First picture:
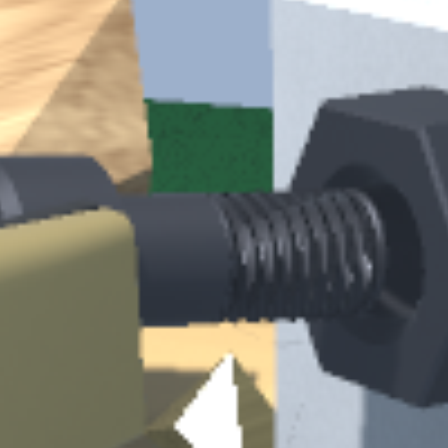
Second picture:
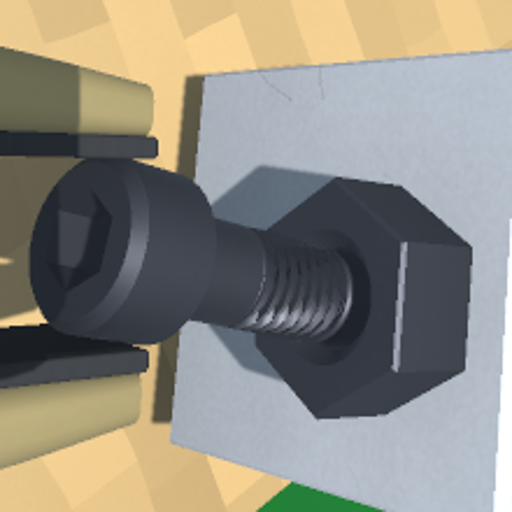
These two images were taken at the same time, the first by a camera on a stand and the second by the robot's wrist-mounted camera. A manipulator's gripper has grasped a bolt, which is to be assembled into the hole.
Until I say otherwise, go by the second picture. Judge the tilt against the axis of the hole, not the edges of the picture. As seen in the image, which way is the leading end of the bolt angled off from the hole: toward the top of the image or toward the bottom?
bottom
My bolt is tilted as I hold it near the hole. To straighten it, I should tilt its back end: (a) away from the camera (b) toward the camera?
a
